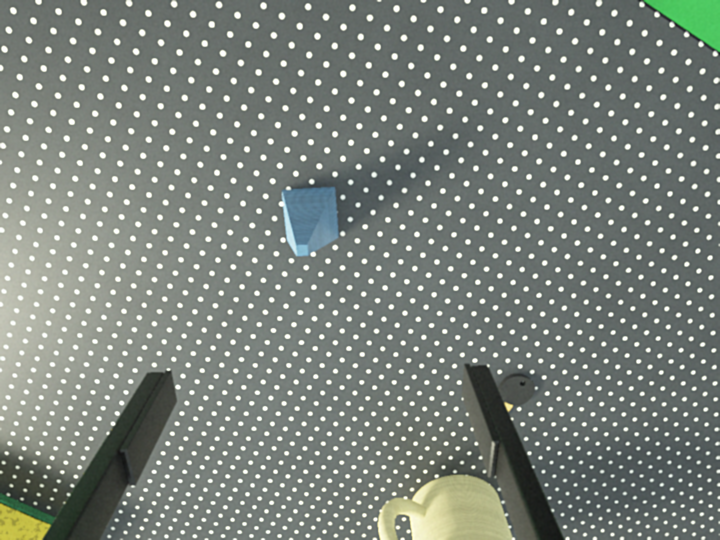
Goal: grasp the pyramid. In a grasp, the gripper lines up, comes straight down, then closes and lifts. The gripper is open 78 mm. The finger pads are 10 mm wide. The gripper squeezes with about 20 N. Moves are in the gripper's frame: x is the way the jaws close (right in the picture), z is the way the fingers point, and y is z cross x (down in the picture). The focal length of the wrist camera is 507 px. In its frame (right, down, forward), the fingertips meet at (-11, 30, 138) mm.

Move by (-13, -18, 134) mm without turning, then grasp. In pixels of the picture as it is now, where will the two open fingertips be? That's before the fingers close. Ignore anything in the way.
(228, 193) and (385, 191)

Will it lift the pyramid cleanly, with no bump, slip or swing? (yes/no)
no

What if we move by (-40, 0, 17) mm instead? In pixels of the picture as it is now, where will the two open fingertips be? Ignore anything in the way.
(57, 354) and (317, 348)

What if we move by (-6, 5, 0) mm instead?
(155, 402) and (438, 395)

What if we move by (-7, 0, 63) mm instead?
(209, 286) and (411, 282)

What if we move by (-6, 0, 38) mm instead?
(192, 317) and (422, 313)

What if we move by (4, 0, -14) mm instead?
(173, 419) and (490, 412)

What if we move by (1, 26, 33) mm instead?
(218, 389) and (441, 384)

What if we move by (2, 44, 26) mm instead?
(222, 443) and (443, 438)
